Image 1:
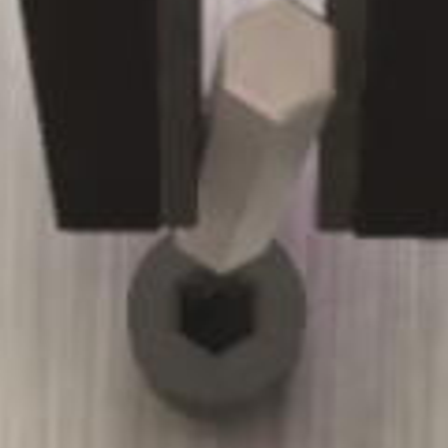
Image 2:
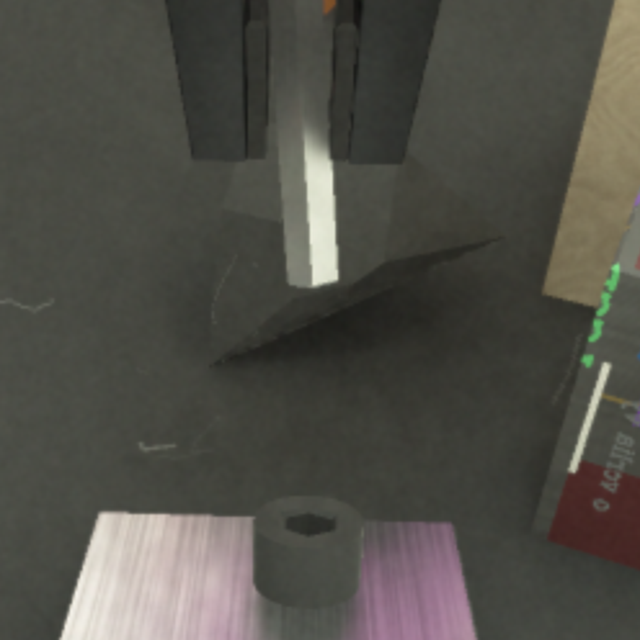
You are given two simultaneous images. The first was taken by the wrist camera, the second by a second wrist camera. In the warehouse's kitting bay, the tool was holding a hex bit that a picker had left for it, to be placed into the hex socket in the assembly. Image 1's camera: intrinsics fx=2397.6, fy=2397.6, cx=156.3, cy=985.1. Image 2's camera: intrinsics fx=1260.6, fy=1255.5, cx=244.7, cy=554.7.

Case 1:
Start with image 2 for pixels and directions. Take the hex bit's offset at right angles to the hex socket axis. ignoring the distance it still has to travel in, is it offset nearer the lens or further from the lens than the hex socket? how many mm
further from the lens, 1.6 mm
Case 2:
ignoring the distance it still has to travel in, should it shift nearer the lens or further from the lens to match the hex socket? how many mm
nearer the lens, 1.6 mm
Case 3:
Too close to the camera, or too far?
Too far.
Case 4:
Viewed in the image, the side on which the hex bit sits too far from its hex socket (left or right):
Left
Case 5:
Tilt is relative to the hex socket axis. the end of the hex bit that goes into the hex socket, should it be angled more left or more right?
left
